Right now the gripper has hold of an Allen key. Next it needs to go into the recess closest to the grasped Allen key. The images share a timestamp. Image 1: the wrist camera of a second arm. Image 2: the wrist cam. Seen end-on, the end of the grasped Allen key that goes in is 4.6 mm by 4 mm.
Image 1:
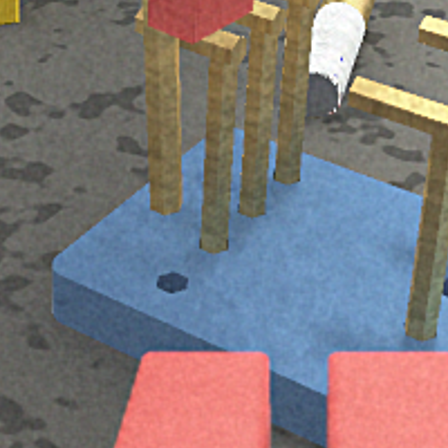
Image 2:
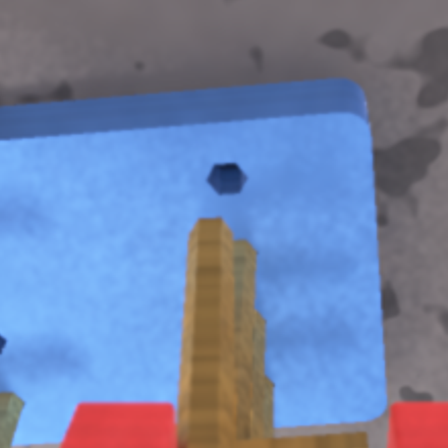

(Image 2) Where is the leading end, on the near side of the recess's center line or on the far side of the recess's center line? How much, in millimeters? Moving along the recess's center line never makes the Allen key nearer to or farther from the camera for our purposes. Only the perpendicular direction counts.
near side, 3 mm
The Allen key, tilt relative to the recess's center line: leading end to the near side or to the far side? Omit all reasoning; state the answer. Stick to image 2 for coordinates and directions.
far side
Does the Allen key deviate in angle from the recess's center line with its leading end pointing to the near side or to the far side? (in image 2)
far side
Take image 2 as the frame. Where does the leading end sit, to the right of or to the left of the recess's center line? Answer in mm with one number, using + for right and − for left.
-1
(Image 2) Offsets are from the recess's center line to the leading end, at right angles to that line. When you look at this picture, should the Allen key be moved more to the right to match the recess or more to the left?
right
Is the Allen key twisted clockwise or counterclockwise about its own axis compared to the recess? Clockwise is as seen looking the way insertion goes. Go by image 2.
clockwise
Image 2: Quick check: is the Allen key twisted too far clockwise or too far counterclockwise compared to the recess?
clockwise
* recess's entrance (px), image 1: (172, 282)
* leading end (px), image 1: (166, 207)
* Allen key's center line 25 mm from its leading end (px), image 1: (161, 43)
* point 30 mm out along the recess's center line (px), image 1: (179, 100)
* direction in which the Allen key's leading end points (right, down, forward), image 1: [-0.02, 0.89, 0.45]
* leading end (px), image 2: (210, 232)
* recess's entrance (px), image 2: (227, 179)
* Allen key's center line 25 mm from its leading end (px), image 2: (205, 403)
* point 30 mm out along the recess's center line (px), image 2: (211, 353)
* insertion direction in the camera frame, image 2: [0.00, -0.50, 0.87]
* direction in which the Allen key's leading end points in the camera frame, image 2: [-0.04, -0.47, 0.88]
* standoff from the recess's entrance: 15 mm
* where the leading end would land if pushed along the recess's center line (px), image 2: (218, 157)
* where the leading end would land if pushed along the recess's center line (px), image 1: (163, 295)
